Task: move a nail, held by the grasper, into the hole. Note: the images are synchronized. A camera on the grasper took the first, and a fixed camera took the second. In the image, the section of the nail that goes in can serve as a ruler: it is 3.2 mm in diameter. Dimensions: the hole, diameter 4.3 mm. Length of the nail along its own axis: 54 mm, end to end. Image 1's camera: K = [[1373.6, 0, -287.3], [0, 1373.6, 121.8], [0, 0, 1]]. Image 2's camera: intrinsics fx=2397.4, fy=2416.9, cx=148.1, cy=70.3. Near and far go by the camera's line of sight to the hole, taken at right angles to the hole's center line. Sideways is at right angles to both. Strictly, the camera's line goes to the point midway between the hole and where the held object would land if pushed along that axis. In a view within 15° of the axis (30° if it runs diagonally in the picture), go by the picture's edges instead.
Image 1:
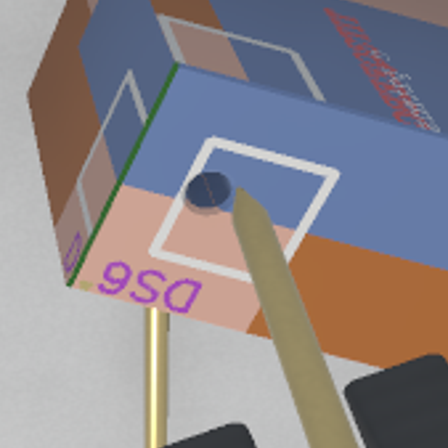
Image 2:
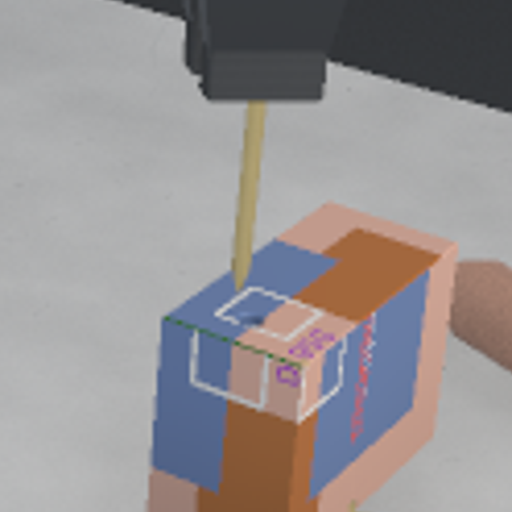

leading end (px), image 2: [238, 292]
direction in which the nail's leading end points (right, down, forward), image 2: [-0.07, 0.91, 0.40]
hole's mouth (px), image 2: [251, 319]
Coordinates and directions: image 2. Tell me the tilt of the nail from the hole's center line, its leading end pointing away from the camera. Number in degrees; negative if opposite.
2
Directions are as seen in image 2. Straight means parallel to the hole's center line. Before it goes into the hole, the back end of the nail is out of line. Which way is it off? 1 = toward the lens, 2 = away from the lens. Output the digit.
1
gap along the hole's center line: 3.7 mm
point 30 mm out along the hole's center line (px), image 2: [266, 157]
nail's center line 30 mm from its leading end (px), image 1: [319, 407]
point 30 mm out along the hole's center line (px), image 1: [290, 400]
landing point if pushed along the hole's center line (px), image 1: [230, 167]
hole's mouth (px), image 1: [209, 193]
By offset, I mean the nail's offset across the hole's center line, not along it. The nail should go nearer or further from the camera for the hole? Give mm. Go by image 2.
Nearer, 2.1 mm.
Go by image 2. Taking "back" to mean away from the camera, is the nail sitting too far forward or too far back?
too far back
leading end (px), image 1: [239, 188]
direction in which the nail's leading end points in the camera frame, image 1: [0.12, -0.51, 0.85]
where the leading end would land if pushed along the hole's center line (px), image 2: [236, 311]
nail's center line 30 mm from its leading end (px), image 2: [254, 133]
